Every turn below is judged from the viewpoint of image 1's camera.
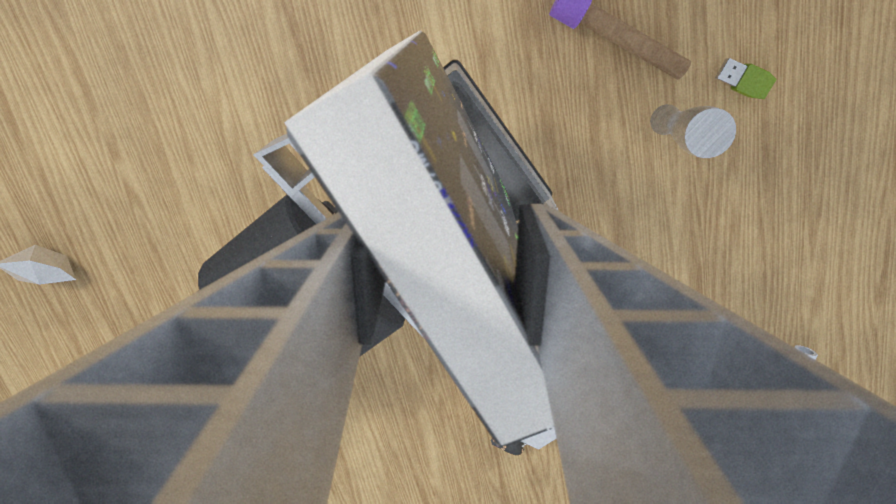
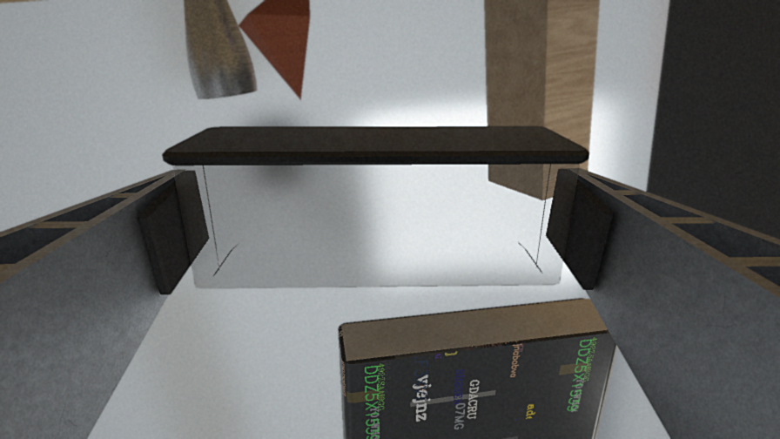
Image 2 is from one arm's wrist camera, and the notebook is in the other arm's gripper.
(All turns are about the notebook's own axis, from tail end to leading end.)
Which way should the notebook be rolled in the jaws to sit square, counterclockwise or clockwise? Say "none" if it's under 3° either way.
clockwise

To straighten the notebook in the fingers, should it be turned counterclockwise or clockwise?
clockwise
